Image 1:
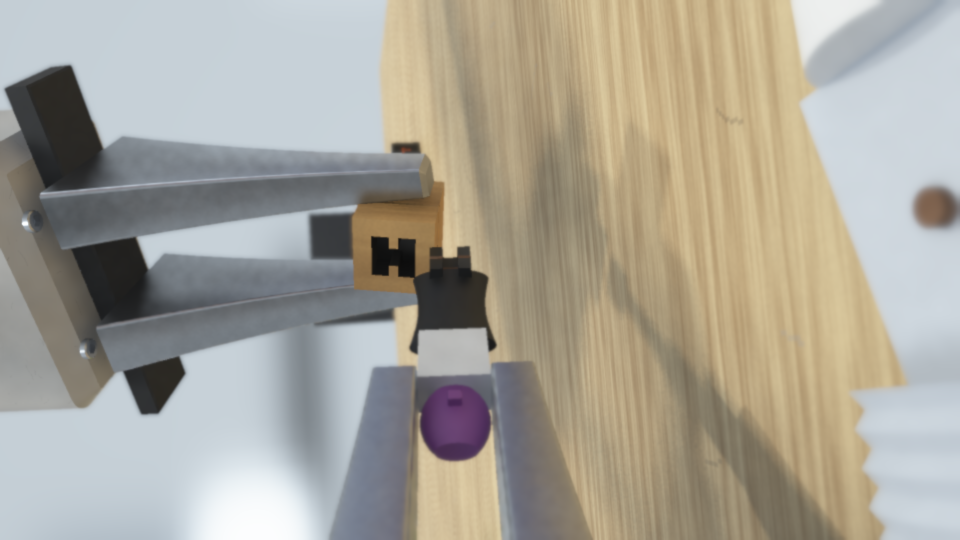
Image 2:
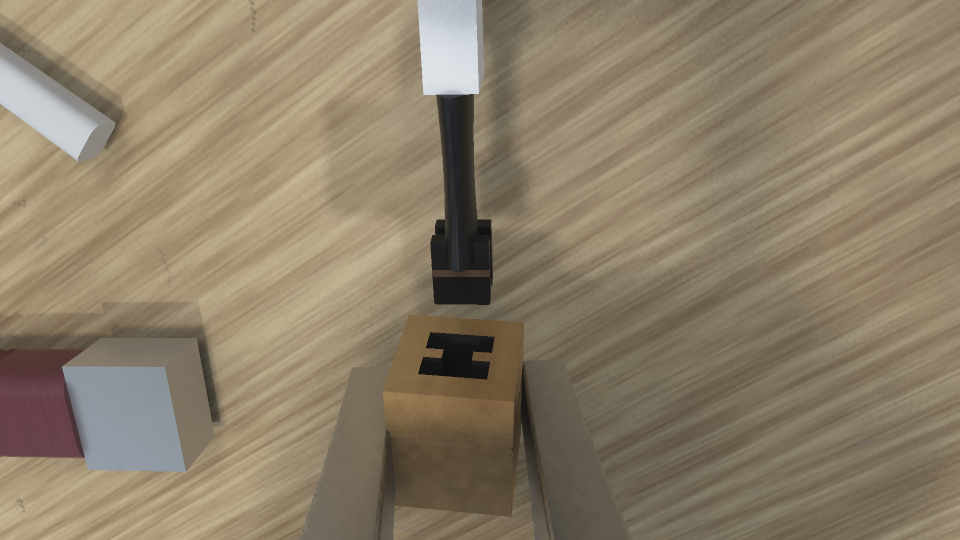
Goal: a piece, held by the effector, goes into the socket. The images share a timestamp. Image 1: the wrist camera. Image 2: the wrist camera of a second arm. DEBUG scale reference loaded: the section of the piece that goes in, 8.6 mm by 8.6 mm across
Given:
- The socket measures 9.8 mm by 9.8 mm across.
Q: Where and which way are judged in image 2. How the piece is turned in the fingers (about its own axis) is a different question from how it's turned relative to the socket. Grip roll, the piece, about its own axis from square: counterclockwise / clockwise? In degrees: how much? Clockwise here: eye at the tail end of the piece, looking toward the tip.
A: 0 deg
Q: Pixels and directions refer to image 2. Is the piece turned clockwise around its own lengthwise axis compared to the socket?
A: no
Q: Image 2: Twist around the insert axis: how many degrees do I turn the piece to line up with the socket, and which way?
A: 4°, clockwise
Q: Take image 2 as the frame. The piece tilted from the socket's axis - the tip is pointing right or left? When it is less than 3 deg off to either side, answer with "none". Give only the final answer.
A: none
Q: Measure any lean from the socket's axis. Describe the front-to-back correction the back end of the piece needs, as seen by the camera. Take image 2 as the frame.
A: Leaning toward the camera
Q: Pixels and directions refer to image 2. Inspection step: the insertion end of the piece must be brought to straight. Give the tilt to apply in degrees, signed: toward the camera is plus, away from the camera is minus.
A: -6°
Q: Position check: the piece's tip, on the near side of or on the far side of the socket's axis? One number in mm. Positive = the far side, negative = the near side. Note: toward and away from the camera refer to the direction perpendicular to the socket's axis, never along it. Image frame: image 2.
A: 13
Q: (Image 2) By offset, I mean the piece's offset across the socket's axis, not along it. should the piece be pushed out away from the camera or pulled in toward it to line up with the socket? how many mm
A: pulled in toward the camera, 13 mm
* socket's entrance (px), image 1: (393, 257)
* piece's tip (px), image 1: (450, 263)
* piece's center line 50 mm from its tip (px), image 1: (454, 405)
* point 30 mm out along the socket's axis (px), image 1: (369, 333)
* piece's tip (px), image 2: (464, 291)
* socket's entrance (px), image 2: (457, 354)
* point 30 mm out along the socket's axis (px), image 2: (452, 166)
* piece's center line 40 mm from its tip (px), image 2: (452, 30)
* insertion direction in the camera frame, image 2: [0.01, 0.84, 0.54]
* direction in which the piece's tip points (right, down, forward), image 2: [0.03, 0.89, 0.45]
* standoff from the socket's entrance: 2 mm
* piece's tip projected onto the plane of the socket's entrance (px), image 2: (464, 304)
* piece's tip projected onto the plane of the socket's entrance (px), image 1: (451, 258)
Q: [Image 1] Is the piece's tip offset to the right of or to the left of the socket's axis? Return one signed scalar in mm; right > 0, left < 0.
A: 12
